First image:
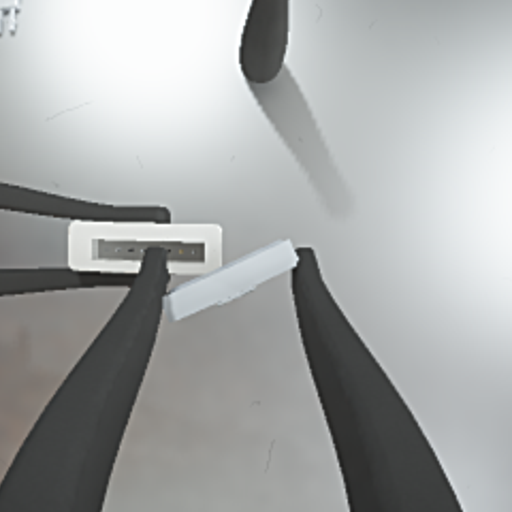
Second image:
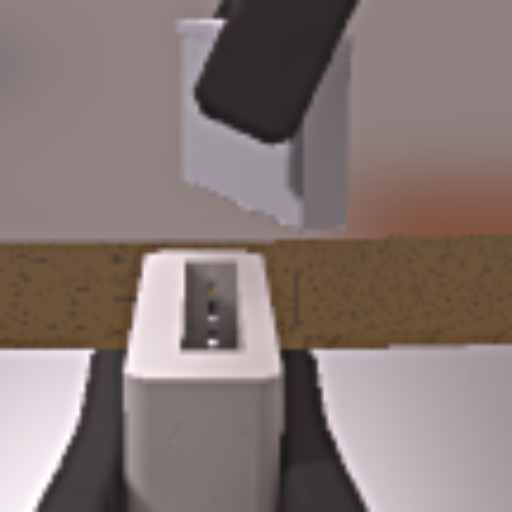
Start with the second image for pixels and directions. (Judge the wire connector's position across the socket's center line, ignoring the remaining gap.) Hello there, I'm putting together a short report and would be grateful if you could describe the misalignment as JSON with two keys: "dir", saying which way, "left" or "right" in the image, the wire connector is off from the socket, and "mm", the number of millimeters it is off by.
{"dir": "right", "mm": 5.7}
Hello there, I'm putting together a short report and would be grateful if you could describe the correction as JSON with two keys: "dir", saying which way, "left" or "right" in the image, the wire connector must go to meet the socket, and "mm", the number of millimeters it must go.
{"dir": "left", "mm": 5.7}
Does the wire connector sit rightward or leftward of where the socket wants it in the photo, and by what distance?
Rightward, 5.7 mm
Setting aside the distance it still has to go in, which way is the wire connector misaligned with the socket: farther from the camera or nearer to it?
Farther
